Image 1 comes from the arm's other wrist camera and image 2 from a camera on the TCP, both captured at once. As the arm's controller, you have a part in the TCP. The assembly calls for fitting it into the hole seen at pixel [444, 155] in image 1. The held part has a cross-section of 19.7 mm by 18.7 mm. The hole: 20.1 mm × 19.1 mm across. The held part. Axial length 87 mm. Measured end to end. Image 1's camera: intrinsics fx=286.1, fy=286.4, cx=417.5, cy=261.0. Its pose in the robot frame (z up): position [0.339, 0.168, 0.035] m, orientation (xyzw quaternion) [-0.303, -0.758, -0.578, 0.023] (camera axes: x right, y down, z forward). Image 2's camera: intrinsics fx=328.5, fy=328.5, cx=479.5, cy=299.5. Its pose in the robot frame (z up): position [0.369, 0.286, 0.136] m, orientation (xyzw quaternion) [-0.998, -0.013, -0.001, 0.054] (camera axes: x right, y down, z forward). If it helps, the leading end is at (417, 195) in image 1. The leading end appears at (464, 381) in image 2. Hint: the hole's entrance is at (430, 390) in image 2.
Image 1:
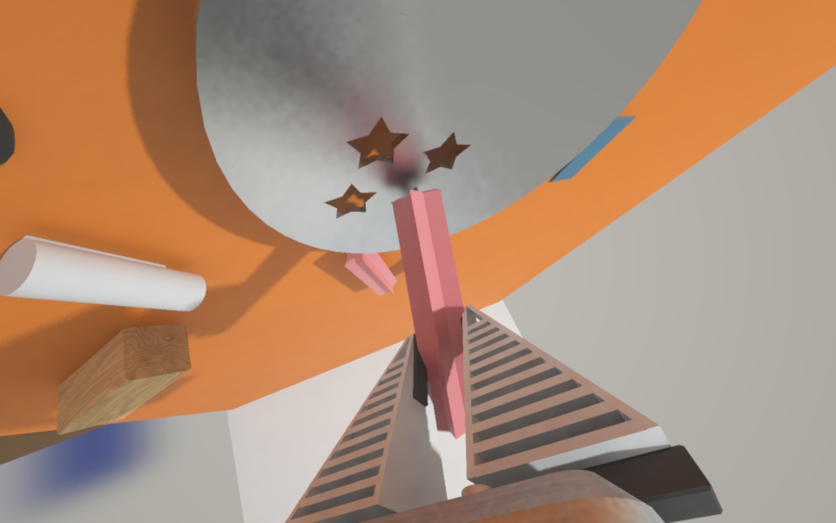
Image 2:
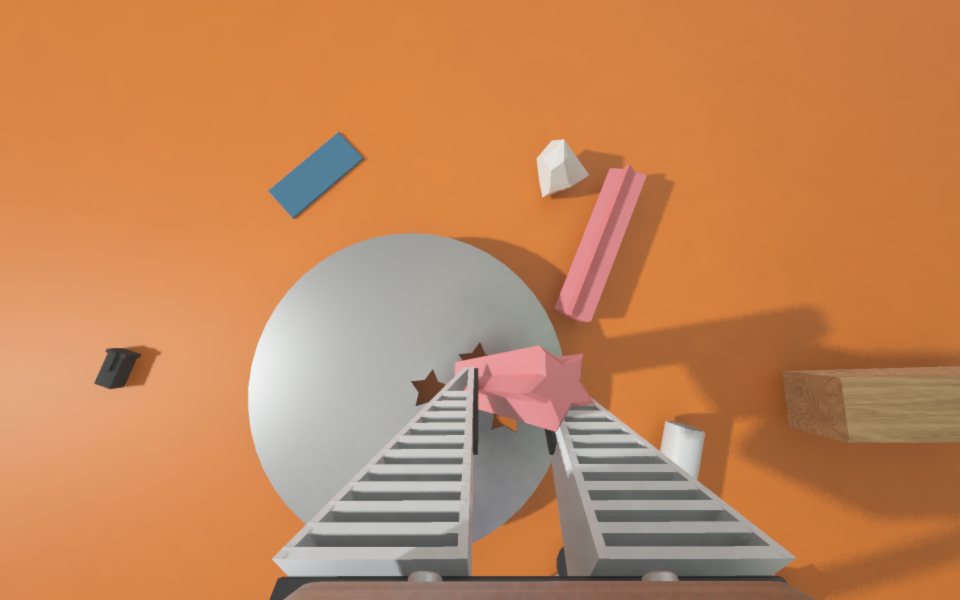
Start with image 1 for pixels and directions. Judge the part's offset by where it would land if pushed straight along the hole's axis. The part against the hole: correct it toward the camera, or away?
toward the camera

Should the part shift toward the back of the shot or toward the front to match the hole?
Toward the front

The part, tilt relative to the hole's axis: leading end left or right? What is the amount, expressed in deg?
right, 15.7°

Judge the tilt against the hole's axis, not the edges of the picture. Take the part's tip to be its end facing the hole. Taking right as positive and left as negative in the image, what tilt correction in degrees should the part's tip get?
-15.7°

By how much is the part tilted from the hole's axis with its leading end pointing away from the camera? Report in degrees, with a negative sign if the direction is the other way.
-10.3

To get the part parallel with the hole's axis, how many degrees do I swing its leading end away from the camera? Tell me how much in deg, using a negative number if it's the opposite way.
10.3

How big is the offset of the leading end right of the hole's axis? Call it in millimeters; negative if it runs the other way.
-16.0
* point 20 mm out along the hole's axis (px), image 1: (469, 198)
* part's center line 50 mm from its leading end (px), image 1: (441, 323)
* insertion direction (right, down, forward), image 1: [-0.38, -0.86, 0.33]
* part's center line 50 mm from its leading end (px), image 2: (502, 383)
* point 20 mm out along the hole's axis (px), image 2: (423, 398)
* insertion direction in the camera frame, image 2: [0.00, 0.11, 0.99]
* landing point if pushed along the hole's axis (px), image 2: (465, 380)
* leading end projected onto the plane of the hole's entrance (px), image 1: (413, 187)
